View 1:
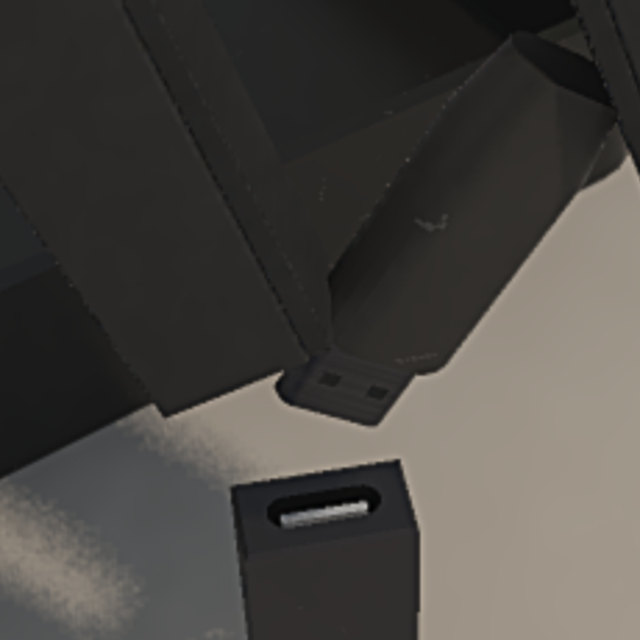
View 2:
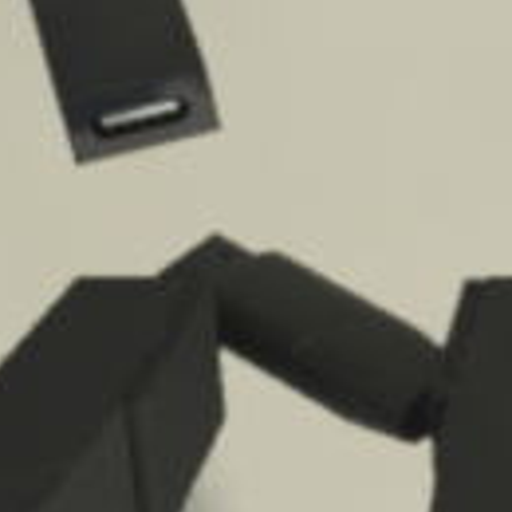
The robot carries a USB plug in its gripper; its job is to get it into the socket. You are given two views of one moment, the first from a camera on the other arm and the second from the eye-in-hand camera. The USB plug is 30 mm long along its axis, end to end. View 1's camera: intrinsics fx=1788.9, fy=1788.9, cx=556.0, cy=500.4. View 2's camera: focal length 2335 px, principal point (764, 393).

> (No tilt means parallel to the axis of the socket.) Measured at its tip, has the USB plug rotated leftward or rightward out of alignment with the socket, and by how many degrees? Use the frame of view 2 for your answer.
Leftward, 31°
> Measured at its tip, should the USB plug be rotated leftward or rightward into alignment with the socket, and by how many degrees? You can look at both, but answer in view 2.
Rightward, 31°
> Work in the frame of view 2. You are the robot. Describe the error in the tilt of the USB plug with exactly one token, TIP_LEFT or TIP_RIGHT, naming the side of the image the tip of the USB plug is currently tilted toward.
TIP_LEFT
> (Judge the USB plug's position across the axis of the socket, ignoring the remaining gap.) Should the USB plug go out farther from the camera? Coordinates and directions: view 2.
No
